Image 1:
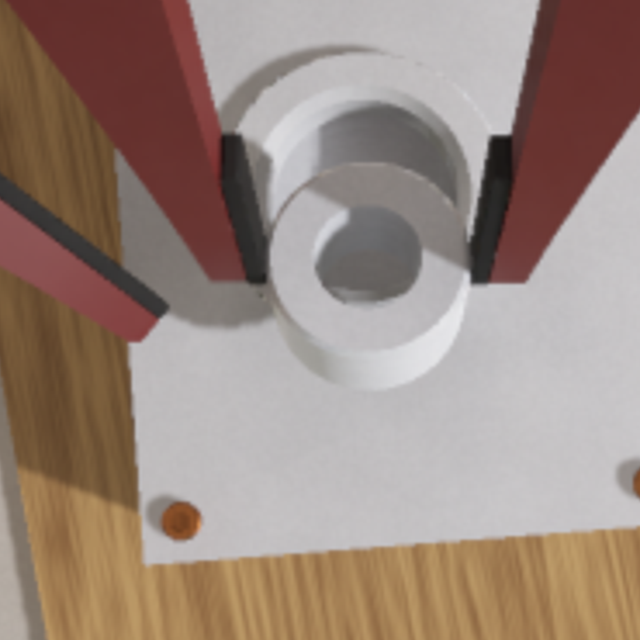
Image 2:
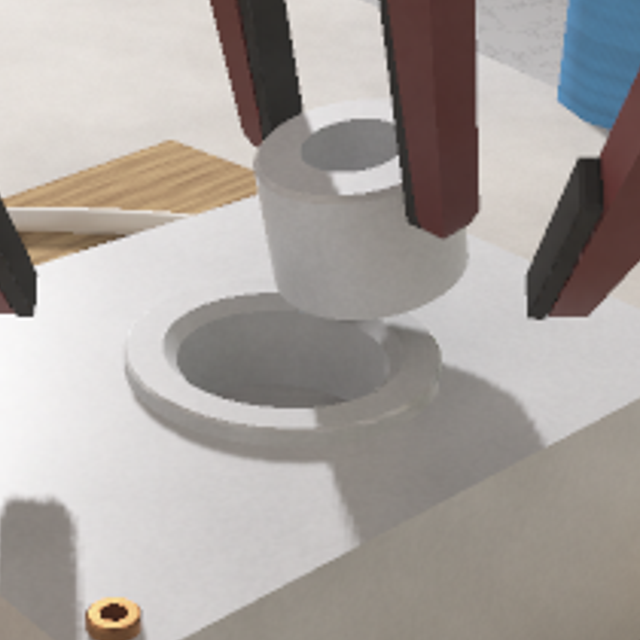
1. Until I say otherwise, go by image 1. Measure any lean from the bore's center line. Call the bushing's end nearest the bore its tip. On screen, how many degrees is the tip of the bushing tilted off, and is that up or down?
13°, down
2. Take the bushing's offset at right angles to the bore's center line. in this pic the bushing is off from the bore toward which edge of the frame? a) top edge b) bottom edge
b
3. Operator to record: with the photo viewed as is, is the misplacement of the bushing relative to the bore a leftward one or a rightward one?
Rightward
